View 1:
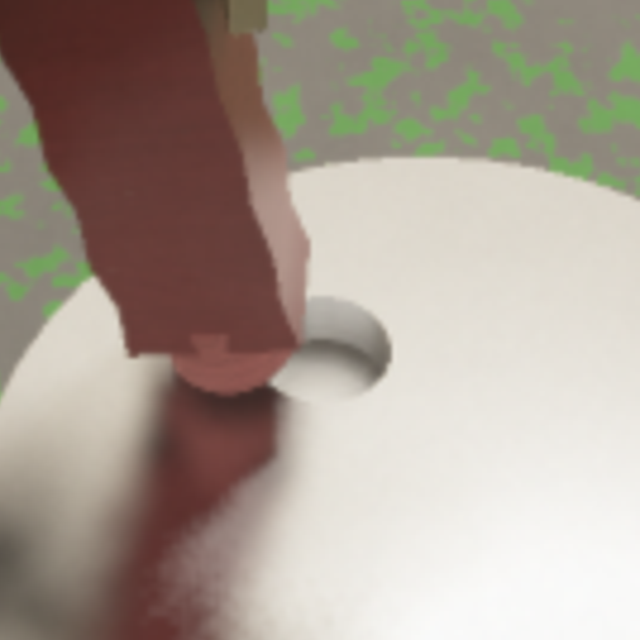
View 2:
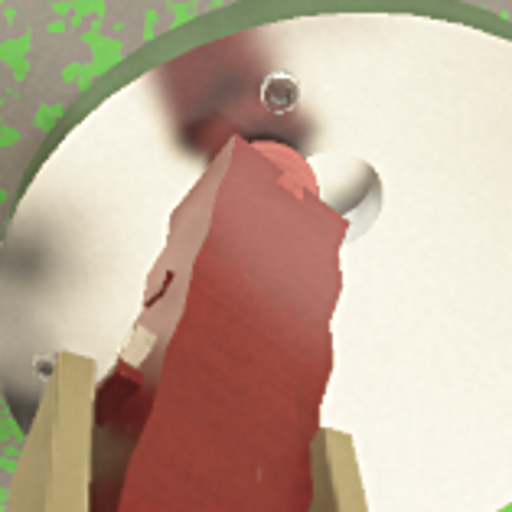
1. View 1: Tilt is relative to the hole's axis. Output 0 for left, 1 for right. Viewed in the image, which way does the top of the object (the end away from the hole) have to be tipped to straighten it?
1
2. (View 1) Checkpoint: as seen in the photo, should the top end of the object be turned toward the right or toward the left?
right
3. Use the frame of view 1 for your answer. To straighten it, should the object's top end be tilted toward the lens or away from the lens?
Away from the lens, 3 degrees.
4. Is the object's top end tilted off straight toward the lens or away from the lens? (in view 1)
Toward the lens, 3 degrees.
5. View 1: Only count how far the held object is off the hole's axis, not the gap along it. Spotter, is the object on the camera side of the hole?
Yes
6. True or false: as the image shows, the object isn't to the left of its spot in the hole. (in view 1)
False
